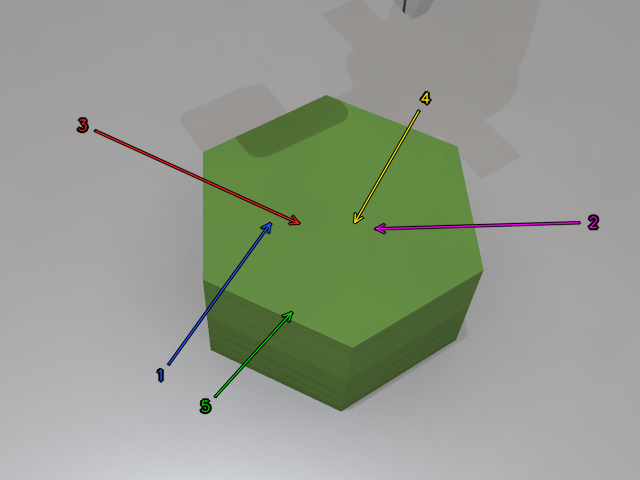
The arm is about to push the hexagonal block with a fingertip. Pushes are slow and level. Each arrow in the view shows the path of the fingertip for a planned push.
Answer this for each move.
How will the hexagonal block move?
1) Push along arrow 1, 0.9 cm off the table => It slides, and turns clockwise by about 30° (seen from above).
